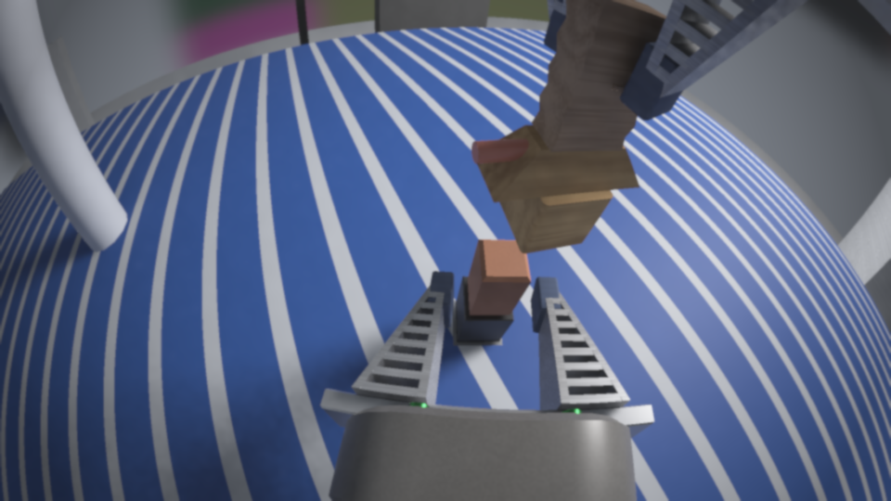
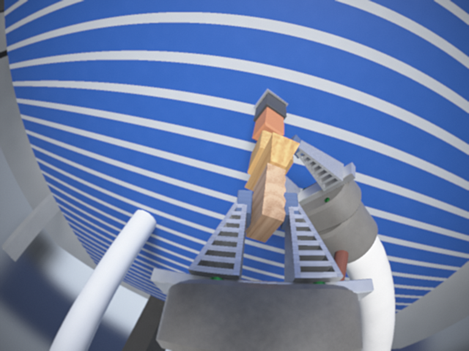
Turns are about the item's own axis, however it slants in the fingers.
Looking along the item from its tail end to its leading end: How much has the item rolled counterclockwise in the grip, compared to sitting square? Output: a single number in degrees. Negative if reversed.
-20
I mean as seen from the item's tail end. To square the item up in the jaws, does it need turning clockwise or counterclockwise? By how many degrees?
20° counterclockwise
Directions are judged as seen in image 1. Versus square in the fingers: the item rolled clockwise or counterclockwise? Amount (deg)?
20° clockwise
